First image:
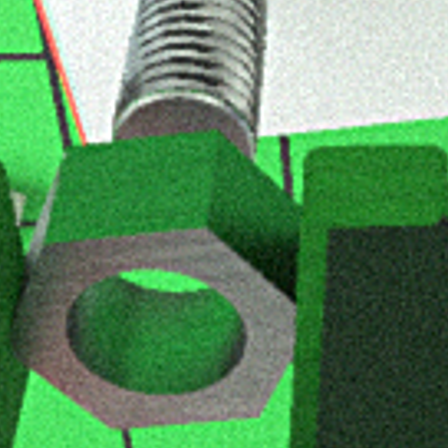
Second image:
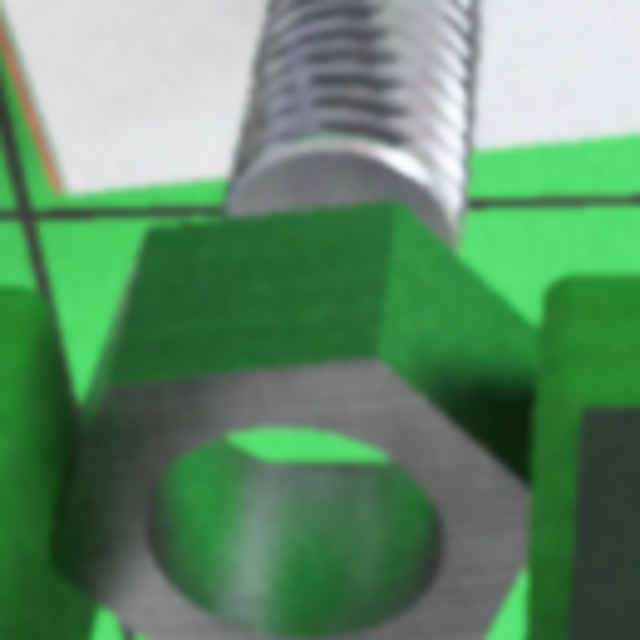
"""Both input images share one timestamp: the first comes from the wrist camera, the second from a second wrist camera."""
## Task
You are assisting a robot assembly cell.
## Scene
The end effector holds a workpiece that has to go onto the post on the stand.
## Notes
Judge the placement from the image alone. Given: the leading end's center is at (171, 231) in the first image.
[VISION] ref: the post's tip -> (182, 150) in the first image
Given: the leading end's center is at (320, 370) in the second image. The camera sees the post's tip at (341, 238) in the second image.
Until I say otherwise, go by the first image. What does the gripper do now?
It's lined up and straight, so slide it straight on.
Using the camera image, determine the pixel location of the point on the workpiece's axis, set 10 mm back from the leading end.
(156, 332)
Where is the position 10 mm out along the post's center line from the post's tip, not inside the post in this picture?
(170, 238)
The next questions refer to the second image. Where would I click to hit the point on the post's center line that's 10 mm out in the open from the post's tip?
(318, 382)
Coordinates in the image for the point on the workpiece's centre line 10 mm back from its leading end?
(295, 534)
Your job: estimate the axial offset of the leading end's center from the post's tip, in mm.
9.2 mm
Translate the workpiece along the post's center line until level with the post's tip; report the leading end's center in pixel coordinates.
(341, 238)
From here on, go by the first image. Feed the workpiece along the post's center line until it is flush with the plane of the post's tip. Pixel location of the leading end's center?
(182, 150)
